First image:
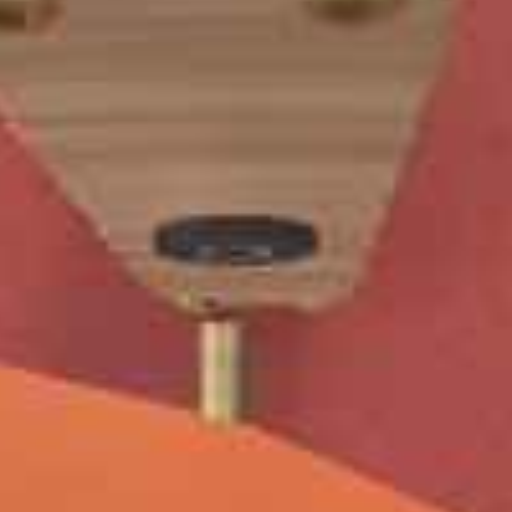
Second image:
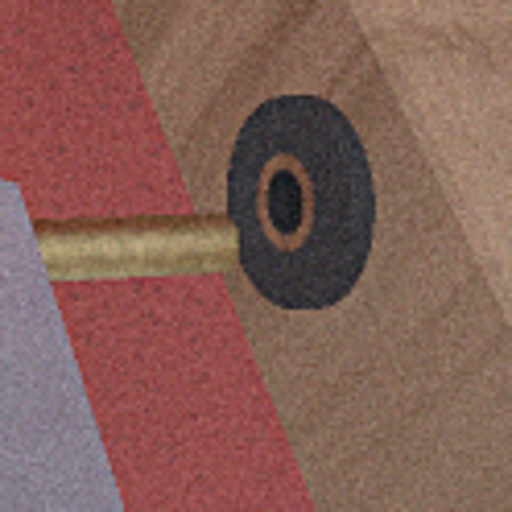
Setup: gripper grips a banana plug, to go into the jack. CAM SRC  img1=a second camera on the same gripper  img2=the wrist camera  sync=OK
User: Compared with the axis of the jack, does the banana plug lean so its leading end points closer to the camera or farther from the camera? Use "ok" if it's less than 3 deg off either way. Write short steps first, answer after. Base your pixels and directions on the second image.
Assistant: If it were straight, the banana plug would be seen about 57° from end-on
It's seen about 57° from end-on
Its rear end leans 57 - 57 = 0°
Final answer: ok

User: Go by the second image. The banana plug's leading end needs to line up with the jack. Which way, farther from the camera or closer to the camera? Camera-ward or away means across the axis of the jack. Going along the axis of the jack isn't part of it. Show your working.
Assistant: The second image: leading end at [229, 242], jack at [285, 202]
The first image: leading end at [221, 317], jack at [235, 252]
Let g be the gap along the axis, d the offset away from the second image's camera, and s the offset downward in the second image
s ≈ 2.6 mm
In the second image it looks 3.8 mm out along the axis: 0.82 g + 0.57 d - 0.01 s = 3.8
In the first image it looks -1.2 mm across the axis (right is positive): 0.87 d + 0.49 s = -1.2
Solving: g = 6.6 mm, d = -2.8 mm
Final answer: farther

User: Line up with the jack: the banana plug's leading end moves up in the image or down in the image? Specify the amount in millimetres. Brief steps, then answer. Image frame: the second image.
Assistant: Leading end at [229, 242], jack at [285, 202]
Gap along the axis ≈ 6.5 mm
Pushed straight in, it lands at [311, 239]
Its miss has a component of 38.0 px down in the image
Scale that way ≈ 14.63 px/mm
Offset = 38.0 / 14.63 = 2.6 mm
Final answer: up, 2.6 mm
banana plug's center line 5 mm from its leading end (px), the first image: [220, 374]
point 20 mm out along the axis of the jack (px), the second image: [27, 210]
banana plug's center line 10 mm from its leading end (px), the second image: [97, 247]
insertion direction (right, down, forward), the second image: [0.93, 0.01, 0.37]
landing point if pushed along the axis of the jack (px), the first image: [222, 244]

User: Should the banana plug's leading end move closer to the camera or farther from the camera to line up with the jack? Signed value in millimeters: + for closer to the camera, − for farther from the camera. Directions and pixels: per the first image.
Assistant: -3.6

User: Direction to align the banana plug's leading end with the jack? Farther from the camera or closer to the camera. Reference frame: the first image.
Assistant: farther

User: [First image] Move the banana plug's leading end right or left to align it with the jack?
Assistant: right
